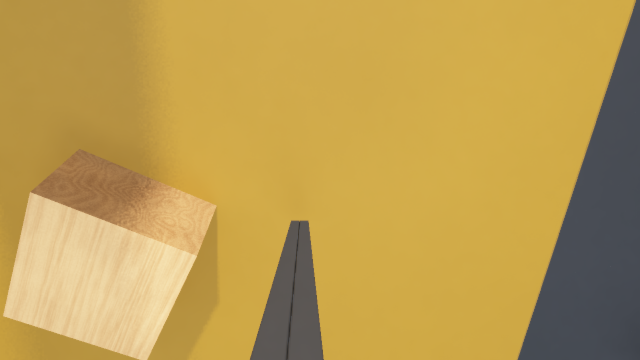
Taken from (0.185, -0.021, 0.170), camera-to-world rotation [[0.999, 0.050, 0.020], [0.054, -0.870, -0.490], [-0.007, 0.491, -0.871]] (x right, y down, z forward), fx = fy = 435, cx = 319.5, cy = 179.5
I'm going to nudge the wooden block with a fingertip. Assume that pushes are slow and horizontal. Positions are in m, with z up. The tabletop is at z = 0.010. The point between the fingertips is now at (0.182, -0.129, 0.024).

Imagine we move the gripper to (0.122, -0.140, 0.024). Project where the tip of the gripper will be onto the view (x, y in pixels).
(157, 248)

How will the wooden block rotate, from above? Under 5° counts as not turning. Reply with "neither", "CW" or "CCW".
CCW
